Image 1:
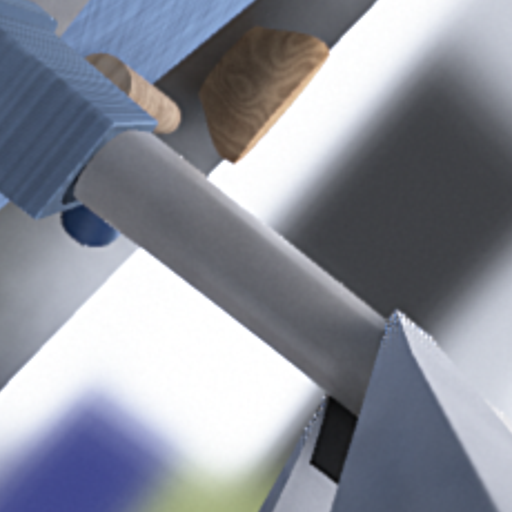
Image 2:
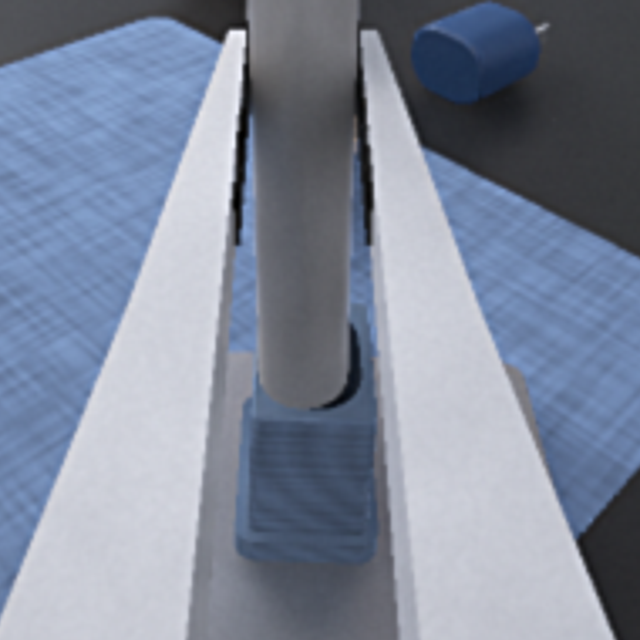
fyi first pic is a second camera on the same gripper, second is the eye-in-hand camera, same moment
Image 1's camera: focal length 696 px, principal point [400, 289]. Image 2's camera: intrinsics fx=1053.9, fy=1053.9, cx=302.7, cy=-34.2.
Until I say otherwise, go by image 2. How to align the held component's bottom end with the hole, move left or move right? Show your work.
Tip at [303, 351], hole at [314, 355]
Gap along the axis ≈ 1.5 mm
Pushed straight in, it lands at [302, 358]
Its miss has a component of 11.1 px left
Scale that way ≈ 5.86 px/mm
Offset = 11.1 / 5.86 = 1.9 mm
Answer: Right
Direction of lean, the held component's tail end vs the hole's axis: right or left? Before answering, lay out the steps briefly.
Tip at [303, 351]
50 mm back along its center line: [303, 111]
If it were straight, that would be at [320, 91]
The difference has a component of 15.2 px left
At about 6.68 px/mm, that's 15.2 / 6.68 = 2.3 mm
Its tail end leans asin(2.3 / 50) = 3° that way, so its tip points right
Answer: Left
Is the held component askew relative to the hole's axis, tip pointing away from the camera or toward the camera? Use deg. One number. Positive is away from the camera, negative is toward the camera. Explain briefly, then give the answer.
If it were straight, the held component would be seen about 48° from end-on
It's seen about 42° from end-on
Its tail end leans 48 - 42 = 6° toward the camera, so its tip points away from the camera
Answer: 6
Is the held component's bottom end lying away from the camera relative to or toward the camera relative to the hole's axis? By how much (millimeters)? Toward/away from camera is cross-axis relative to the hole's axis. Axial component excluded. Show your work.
Image 2: tip at [303, 351], hole at [314, 355]
Image 1: tip at [116, 165], hole at [103, 167]
Let g be the gap along the axis, d the offset away from image 2's camera, and s the offset to the right in image 2
s ≈ -1.9 mm
In image 2 it looks 0.5 mm out along the axis: 0.74 g + 0.67 d = 0.5
In image 1 it looks 1.3 mm out along the axis: 0.98 g + 0.18 d + 0.04 s = 1.3
Solving: g = 1.6 mm, d = -1.0 mm
Answer: Toward, 1.0 mm
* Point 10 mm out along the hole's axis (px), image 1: [150, 205]
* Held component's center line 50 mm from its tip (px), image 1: [342, 342]
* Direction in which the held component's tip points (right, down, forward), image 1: [-0.77, -0.62, -0.11]
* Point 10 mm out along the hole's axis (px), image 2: [317, 308]
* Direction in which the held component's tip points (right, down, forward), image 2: [0.00, 0.88, 0.47]
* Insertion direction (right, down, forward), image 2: [-0.05, 0.93, 0.37]
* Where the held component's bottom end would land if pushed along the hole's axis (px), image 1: [109, 159]
